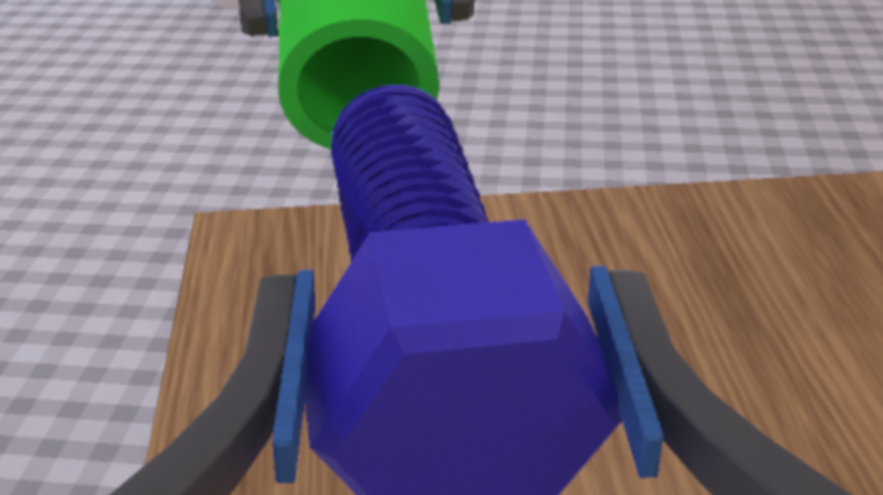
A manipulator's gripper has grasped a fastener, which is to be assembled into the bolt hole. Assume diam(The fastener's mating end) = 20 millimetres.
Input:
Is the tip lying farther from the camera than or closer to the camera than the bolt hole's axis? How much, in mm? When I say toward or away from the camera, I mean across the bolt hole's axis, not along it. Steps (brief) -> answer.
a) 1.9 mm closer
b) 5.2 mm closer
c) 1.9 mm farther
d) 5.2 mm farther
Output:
Tip at (391,138), bolt hole at (359,89)
Gap along the axis ≈ 11.3 mm
Pushed straight in, it lands at (387,96)
Its miss has a component of 9.4 px farther from the camera
Scale that way ≈ 5.0 px/mm
Offset = 9.4 / 5.0 = 1.9 mm
=> c
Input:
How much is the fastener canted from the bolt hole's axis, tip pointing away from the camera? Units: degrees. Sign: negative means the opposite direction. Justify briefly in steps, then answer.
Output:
If it were straight, the fastener would be seen about 37° from end-on
It's seen about 31° from end-on
Its rear end leans 37 - 31 = 6° closer to the camera, so its tip points farther from the camera
=> 6
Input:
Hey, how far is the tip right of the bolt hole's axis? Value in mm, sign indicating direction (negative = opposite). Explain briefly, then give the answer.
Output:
Tip at (391,138), bolt hole at (359,89)
Gap along the axis ≈ 11.3 mm
Pushed straight in, it lands at (387,96)
Its miss has a component of 27.3 px right
Scale that way ≈ 6.05 px/mm
Offset = 27.3 / 6.05 = 4.5 mm
=> 4.5
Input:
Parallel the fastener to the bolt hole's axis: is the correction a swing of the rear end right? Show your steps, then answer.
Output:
Tip at (391,138)
50 mm back along its center line: (448,341)
If it were straight, that would be at (417,381)
The difference has a component of 33.7 px right
At about 8.15 px/mm, that's 33.7 / 8.15 = 4.1 mm
Its rear end leans asin(4.1 / 50) = 5° that way, so its tip points left
=> No
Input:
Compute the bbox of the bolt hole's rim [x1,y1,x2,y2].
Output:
[297, 36, 420, 138]
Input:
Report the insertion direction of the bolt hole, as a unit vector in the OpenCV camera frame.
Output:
[-0.08, -0.67, 0.73]
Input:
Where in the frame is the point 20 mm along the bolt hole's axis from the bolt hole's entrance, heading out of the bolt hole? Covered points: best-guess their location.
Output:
(364,165)
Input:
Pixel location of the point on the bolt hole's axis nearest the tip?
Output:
(362,131)
